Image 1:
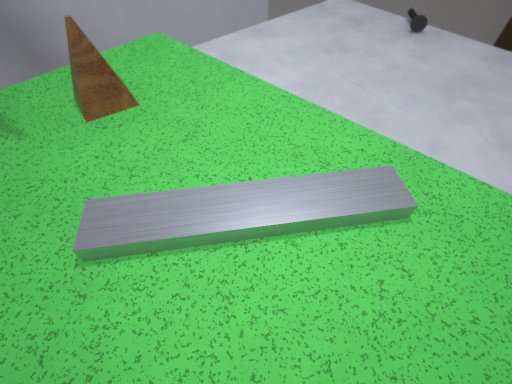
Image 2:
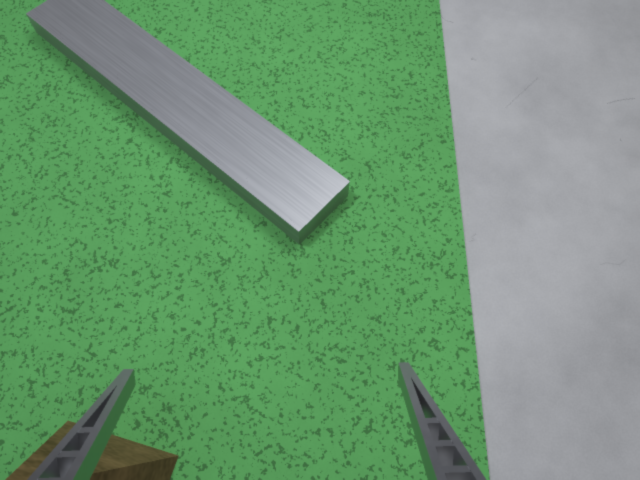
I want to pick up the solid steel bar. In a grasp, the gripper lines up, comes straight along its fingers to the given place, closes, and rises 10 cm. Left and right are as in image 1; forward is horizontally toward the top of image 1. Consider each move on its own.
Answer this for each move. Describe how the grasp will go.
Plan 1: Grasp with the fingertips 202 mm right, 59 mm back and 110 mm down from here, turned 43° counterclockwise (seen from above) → It's held firmly, and lifts cleanly.
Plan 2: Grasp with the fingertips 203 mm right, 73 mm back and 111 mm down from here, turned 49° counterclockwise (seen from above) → It's held firmly, and lifts cleanly.
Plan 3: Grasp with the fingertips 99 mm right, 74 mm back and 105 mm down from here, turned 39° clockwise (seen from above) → A finger hits the solid steel bar on the way in.
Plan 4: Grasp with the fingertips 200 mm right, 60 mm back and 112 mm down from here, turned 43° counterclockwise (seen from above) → It's held firmly, and lifts cleanly.
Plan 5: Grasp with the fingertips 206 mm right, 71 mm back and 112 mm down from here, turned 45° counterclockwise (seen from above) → It's held firmly, and lifts cleanly.
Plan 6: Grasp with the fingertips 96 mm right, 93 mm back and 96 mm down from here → The fingers miss it, and close on air.
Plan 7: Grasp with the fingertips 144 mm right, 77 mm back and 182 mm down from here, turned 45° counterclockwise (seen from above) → A finger hits the table on the way in.
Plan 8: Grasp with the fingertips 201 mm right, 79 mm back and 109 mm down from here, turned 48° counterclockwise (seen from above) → It's held firmly, and lifts cleanly.
